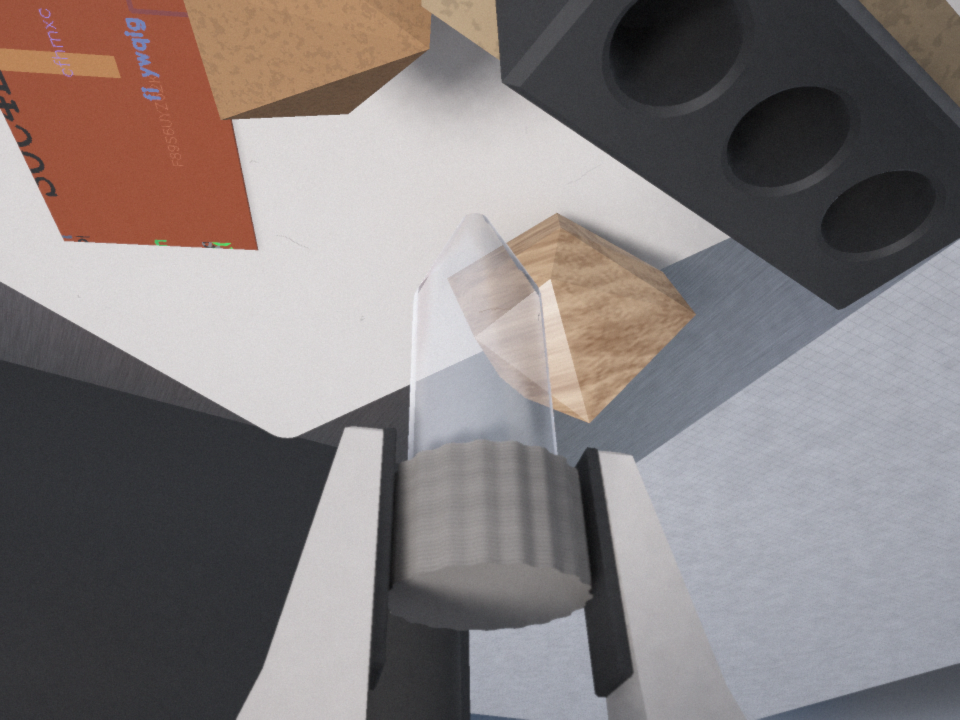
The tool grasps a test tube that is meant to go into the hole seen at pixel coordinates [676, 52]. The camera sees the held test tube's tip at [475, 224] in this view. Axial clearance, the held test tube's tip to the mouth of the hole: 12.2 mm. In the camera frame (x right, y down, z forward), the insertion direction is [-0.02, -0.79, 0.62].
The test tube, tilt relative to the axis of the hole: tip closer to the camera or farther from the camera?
Closer

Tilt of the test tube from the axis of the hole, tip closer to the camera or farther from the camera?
Closer

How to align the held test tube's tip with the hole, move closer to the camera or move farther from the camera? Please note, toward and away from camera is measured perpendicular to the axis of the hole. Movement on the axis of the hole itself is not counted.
Closer

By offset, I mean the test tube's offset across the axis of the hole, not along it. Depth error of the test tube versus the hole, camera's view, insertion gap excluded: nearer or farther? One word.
farther

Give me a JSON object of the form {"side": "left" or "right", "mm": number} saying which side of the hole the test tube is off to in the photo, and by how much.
{"side": "left", "mm": 30}

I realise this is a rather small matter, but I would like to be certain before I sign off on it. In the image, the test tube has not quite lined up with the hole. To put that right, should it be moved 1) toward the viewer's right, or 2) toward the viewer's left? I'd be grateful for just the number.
1

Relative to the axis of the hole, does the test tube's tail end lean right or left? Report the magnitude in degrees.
0°
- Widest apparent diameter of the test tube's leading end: 29 px
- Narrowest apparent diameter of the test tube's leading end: 22 px
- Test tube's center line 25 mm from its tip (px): [480, 373]
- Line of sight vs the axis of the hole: 33°
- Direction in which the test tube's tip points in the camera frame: [-0.03, -0.81, 0.59]
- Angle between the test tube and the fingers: 4°
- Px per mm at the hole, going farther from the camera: 7.1
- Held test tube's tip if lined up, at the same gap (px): [696, 106]
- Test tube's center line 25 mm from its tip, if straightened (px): [479, 368]
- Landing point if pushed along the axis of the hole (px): [473, 168]
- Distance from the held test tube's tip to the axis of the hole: 32 mm
